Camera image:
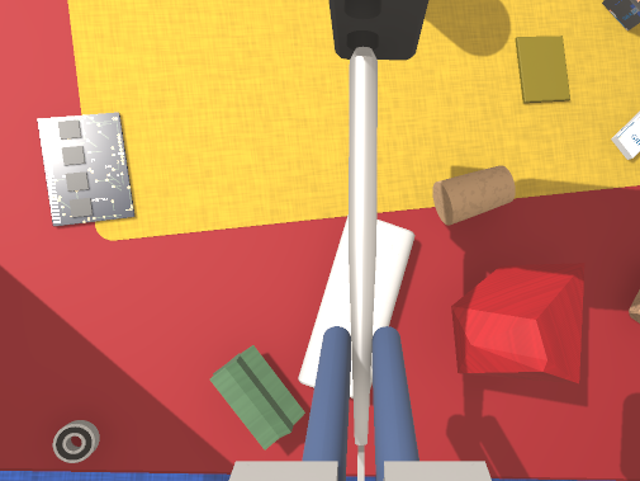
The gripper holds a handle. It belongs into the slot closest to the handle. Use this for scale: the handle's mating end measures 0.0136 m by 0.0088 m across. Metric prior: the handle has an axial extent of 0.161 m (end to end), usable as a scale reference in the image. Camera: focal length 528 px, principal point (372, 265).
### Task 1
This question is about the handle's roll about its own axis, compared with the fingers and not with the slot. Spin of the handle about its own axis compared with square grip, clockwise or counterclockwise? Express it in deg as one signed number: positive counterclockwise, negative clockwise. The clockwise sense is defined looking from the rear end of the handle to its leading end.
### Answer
-0.1
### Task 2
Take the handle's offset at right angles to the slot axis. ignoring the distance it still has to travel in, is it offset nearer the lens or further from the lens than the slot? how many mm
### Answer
further from the lens, 4.7 mm
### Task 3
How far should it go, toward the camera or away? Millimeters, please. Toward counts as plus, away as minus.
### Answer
+4.7 mm
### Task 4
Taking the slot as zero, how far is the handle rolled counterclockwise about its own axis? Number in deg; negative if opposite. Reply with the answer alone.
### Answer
-0.1
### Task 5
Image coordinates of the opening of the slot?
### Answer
(362, 41)
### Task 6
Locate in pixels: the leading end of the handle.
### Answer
(363, 52)
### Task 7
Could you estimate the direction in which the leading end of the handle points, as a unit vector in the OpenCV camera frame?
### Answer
[0.01, -1.00, 0.01]
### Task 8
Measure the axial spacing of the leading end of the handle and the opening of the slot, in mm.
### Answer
1.4
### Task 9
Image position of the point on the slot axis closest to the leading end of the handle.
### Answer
(362, 45)
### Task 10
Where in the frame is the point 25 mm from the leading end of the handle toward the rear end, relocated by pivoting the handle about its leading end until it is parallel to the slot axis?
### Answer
(363, 130)
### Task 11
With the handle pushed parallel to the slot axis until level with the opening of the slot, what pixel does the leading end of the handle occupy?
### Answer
(363, 47)
